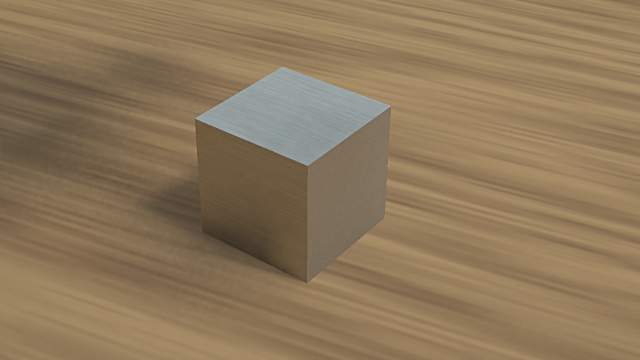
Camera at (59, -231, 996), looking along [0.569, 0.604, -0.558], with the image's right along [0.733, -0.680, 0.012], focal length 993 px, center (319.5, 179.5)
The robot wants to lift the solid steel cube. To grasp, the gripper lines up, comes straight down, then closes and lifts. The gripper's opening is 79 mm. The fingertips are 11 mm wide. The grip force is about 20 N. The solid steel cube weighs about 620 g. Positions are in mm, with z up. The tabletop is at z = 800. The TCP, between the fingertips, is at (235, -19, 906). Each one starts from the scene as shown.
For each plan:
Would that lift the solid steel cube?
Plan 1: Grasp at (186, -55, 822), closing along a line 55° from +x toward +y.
No.
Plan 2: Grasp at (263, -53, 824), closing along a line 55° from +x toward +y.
No.
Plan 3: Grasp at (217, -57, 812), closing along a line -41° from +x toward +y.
No.
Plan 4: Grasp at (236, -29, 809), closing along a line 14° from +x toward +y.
Yes.
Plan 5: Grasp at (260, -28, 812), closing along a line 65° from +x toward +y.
No.
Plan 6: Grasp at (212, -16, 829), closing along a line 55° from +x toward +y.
No.
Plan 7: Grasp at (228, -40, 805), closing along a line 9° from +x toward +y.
Yes.
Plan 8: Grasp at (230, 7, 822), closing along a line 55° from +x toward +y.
No.
